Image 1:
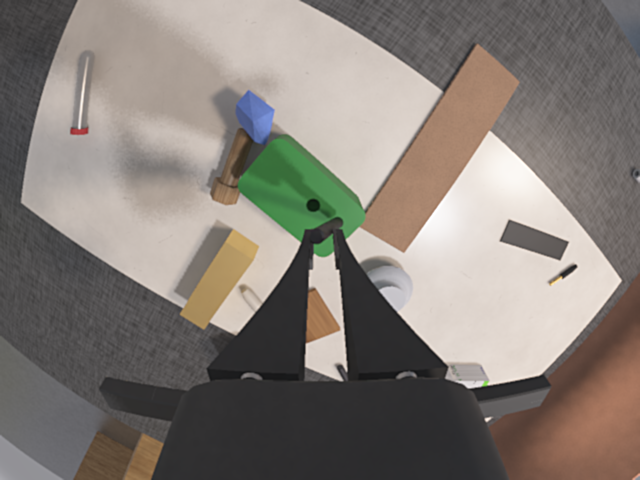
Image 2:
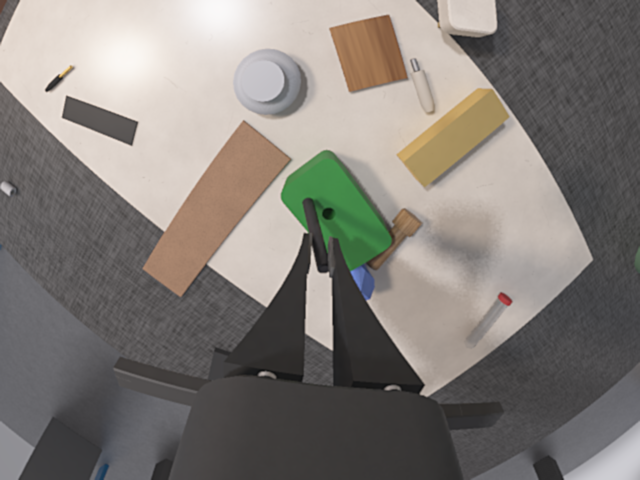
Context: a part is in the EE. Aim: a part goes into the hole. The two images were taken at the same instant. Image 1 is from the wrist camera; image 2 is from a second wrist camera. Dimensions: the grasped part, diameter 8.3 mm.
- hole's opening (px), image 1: (313, 205)
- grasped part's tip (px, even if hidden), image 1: (337, 222)
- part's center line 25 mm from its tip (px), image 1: (331, 226)
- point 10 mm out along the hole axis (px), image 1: (312, 209)
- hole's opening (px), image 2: (328, 213)
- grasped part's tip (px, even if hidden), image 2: (307, 201)
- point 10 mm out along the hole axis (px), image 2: (329, 218)
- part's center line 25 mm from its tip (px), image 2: (313, 223)
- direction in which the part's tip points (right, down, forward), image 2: [-0.17, -0.66, 0.73]
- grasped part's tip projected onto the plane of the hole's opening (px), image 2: (308, 197)
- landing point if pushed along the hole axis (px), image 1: (337, 218)
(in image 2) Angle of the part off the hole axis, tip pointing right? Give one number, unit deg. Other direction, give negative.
-10
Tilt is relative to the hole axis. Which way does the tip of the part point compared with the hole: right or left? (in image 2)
Left
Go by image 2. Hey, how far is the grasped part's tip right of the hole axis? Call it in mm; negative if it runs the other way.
-15.3
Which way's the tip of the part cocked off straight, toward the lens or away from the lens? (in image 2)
Toward
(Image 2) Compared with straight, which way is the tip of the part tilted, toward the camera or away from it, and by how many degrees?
Toward the camera, 16°
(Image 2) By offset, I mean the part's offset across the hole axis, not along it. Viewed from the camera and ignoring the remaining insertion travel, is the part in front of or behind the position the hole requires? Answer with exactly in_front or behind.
in_front
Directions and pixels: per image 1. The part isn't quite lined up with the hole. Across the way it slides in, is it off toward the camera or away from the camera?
away
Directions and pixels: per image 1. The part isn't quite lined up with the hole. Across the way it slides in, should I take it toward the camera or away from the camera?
toward
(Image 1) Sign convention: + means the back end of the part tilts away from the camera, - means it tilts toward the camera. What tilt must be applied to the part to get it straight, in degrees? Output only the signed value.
+15
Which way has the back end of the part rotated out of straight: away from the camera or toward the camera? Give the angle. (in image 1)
Toward the camera, 15°
